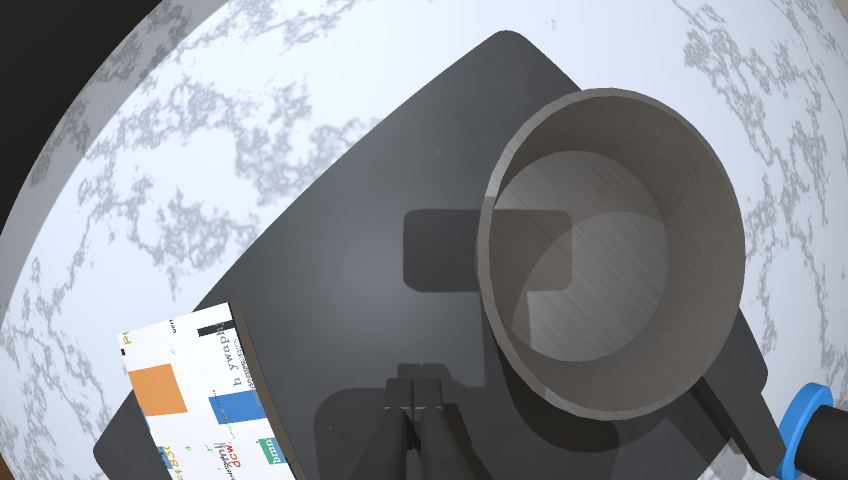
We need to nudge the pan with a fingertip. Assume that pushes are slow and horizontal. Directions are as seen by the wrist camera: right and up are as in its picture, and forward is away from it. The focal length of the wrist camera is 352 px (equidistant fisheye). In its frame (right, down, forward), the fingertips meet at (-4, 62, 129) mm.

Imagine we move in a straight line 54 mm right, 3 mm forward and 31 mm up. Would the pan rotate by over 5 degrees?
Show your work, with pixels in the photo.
The push goes from (413, 399) to (551, 318).
In the photo, it goes mostly right.
The center of mass is at (620, 272).
The push's line passes through the center of mass.
Pushing right, through the center of mass, slides it with almost no turn.
Answer: No.
